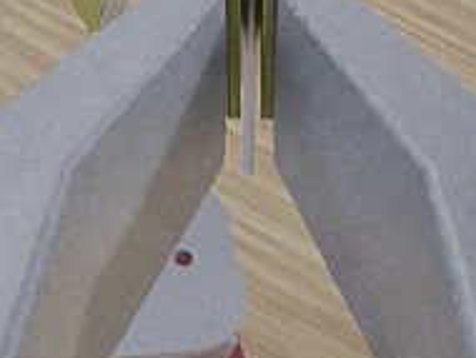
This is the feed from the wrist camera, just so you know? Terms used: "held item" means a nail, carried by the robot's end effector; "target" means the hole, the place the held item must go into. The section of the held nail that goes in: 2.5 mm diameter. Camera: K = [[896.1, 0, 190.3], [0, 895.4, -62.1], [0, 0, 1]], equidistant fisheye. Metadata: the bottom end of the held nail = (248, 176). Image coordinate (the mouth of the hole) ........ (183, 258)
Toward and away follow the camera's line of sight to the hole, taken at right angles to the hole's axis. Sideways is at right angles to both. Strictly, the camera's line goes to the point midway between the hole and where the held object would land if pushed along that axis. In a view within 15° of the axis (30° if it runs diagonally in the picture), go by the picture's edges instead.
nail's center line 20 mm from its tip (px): (250, 115)
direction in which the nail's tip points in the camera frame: [0.04, 0.69, 0.73]
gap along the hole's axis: 35 mm
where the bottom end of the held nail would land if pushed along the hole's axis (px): (203, 276)

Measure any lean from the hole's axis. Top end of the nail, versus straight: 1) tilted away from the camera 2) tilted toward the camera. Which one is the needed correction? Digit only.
1

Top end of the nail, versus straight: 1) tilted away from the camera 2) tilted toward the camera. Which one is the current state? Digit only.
2

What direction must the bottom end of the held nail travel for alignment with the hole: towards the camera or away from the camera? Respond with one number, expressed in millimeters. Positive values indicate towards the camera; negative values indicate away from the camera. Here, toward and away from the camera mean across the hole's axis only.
-2

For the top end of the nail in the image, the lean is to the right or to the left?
left

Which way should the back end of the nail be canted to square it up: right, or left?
It should be canted right.

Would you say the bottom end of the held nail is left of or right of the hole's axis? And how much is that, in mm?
5 mm right
